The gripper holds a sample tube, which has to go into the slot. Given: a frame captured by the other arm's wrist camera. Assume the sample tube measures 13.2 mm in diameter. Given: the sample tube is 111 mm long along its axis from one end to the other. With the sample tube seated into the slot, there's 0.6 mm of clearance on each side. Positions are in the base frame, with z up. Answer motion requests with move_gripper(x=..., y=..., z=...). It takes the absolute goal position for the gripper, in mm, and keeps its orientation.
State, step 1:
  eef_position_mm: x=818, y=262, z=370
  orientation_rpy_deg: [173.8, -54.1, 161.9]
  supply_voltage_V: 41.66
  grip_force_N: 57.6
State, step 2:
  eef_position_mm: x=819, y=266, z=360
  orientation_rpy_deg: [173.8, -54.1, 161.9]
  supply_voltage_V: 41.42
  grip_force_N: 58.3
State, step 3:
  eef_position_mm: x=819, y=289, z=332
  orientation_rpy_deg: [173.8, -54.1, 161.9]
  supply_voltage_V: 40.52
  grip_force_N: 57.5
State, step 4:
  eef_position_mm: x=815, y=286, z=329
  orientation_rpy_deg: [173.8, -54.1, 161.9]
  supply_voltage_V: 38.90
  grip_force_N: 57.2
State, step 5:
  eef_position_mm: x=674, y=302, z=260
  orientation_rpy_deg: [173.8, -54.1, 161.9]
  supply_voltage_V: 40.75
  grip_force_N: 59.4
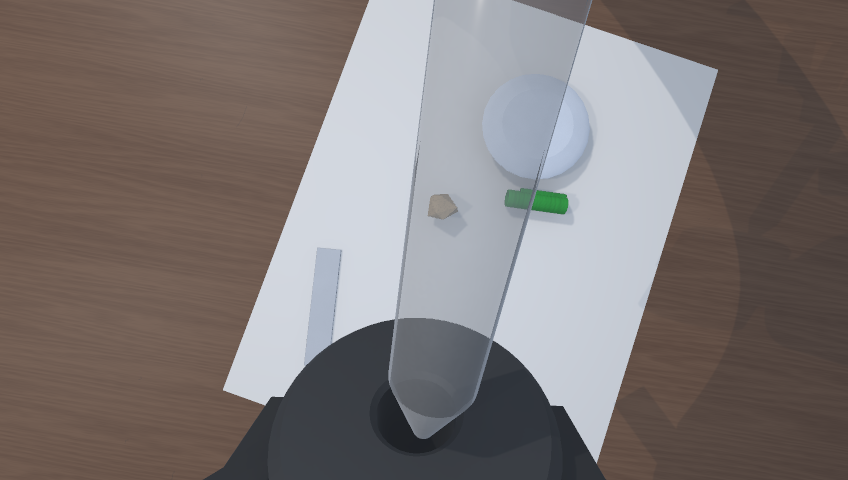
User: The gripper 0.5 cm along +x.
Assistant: move_gripper(x=679, y=302, z=260)
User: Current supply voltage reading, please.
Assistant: 40.75 V
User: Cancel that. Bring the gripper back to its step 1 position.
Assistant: move_gripper(x=818, y=262, z=370)
